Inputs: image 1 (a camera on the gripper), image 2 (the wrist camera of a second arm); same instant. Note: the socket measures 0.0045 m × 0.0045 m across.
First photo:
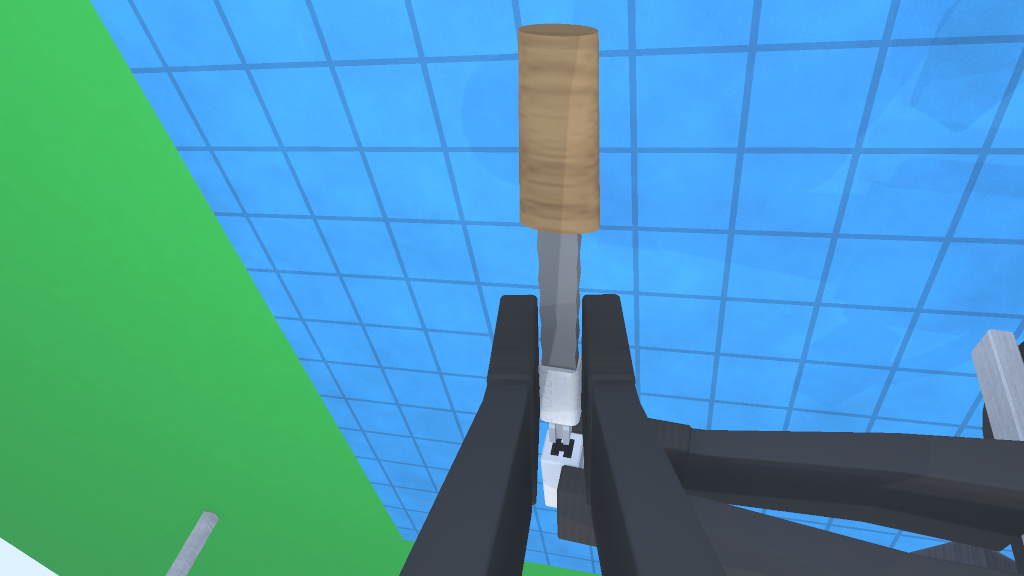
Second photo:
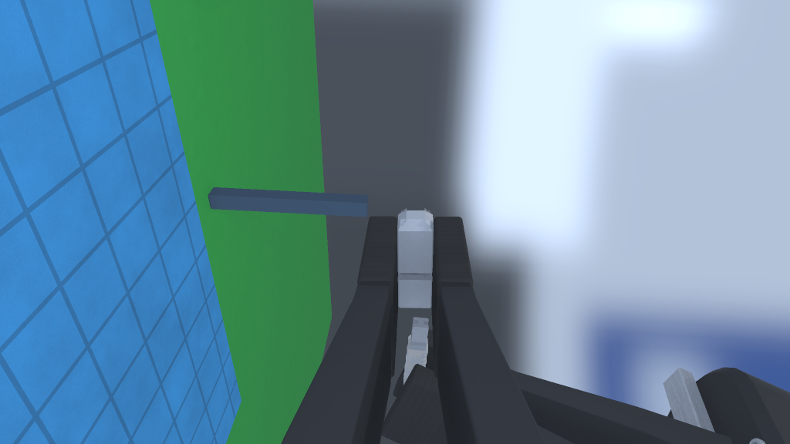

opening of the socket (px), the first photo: (562, 447)
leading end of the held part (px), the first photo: (560, 435)
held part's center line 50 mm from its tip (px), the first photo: (559, 242)
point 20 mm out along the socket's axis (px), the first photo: (559, 395)
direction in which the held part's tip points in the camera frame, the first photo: [0.06, 0.74, 0.67]
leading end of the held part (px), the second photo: (420, 322)
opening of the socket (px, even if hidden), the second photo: (414, 298)
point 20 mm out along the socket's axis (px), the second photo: (414, 357)
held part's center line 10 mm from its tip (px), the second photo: (417, 351)
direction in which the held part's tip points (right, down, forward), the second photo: [0.08, -0.87, -0.49]
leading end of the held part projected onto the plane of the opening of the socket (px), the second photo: (421, 299)
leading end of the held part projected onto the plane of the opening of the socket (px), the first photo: (561, 453)
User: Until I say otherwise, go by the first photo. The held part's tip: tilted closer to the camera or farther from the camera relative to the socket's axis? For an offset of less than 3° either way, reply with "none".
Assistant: closer
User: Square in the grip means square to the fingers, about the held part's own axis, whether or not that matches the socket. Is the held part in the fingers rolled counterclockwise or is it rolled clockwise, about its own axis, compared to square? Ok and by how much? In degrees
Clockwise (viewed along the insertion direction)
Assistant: clockwise, 11°
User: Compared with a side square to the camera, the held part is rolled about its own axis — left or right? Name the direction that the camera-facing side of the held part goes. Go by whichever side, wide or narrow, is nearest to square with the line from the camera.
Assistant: left
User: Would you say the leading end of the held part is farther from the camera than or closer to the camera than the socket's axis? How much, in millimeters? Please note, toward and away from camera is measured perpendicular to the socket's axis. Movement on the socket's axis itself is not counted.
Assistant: closer, 2 mm
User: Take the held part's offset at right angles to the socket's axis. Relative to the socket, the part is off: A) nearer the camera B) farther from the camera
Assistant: A
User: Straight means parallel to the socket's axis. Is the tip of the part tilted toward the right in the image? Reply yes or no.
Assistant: no
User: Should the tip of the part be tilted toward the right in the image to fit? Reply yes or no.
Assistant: yes
